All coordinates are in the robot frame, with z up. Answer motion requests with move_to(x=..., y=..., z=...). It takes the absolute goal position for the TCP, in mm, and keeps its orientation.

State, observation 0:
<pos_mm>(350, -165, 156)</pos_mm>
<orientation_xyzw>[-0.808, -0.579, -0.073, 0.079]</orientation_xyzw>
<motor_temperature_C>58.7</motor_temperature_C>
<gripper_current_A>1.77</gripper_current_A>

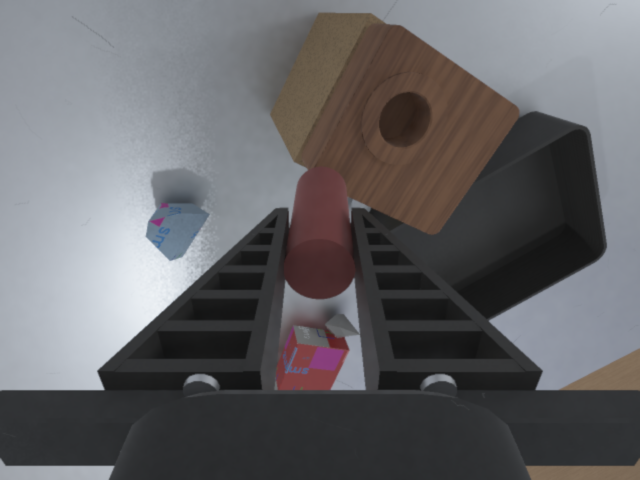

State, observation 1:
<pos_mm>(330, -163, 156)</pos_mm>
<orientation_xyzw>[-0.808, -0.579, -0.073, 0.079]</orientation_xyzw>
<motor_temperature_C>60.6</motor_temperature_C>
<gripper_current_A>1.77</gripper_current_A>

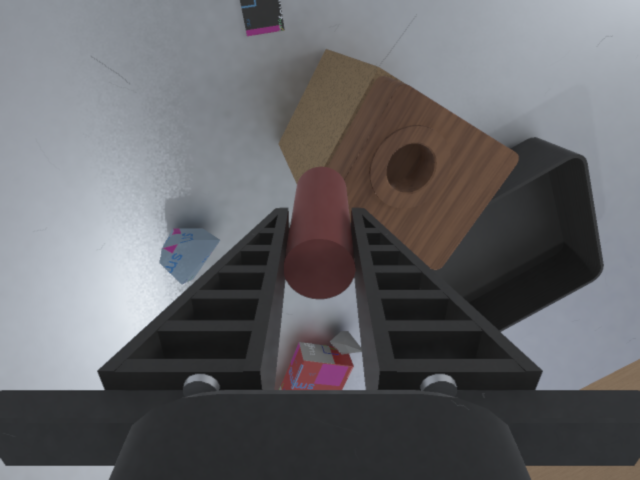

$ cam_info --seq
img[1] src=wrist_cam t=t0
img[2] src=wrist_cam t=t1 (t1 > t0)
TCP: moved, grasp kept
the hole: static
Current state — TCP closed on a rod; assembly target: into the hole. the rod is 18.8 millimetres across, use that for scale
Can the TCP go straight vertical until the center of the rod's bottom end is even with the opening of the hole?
move_to(x=330, y=-163, z=154)
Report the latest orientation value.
[-0.808, -0.579, -0.073, 0.079]
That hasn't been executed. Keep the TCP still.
move_to(x=330, y=-163, z=156)
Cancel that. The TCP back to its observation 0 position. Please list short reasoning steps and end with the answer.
Now at (330, -163, 156)
Move by (20, -2, 0)
x: 330 + 20 = 350
y: -163 - 2 = -165
z: 156 + 0 = 156
Answer: move_to(x=350, y=-165, z=156)
